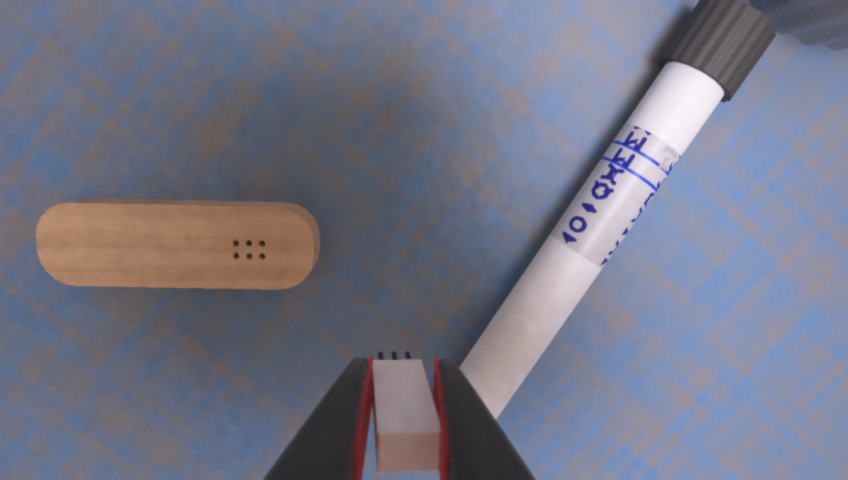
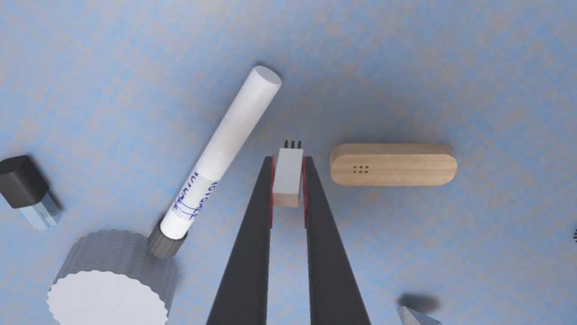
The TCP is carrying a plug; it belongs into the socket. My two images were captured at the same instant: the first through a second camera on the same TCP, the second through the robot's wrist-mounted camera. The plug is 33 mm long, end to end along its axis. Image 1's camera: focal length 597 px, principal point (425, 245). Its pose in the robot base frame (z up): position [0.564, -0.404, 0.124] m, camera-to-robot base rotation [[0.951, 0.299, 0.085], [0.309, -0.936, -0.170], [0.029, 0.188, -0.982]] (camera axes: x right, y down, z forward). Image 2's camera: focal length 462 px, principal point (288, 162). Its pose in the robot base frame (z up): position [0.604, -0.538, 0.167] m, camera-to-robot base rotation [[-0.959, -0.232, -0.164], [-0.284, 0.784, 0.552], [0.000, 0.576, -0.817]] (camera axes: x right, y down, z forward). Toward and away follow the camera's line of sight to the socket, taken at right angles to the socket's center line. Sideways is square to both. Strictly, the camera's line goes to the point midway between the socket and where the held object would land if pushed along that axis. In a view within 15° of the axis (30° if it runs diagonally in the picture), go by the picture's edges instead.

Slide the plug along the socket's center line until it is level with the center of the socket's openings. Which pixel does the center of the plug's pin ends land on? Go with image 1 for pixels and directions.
(394, 343)
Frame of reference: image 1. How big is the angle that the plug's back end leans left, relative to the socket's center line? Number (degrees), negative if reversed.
-4.3
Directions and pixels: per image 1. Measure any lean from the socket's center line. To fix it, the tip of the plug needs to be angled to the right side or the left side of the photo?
It needs to be angled to the right side.
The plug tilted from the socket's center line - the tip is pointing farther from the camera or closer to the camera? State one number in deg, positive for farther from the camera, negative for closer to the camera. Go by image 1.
+2.5
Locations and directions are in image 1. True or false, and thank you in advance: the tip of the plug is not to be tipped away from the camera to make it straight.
True
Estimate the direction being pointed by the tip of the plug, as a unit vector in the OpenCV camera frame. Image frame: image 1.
[-0.11, -0.18, 0.98]
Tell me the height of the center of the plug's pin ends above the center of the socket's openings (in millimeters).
9 mm
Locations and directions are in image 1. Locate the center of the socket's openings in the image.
(248, 250)
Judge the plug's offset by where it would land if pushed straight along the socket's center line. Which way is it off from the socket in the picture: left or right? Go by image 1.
Right
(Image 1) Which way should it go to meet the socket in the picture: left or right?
Left
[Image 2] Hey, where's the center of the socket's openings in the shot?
(360, 169)
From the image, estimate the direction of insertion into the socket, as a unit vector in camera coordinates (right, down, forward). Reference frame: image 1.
[-0.03, -0.19, 0.98]
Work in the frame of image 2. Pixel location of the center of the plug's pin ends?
(293, 144)
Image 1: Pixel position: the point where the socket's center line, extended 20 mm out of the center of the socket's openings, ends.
(216, 274)
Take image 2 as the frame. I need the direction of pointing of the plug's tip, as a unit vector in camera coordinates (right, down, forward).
[0.09, -0.58, 0.81]
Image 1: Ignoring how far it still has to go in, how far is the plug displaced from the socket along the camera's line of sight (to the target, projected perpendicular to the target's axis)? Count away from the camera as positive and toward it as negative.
+4 mm
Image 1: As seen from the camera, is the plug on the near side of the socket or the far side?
far
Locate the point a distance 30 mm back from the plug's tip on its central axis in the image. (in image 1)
(407, 440)
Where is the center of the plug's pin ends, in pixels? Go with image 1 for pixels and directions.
(393, 360)
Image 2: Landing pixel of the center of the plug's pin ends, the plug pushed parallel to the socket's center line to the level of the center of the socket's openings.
(293, 132)
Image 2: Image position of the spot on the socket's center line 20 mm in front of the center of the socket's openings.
(367, 199)
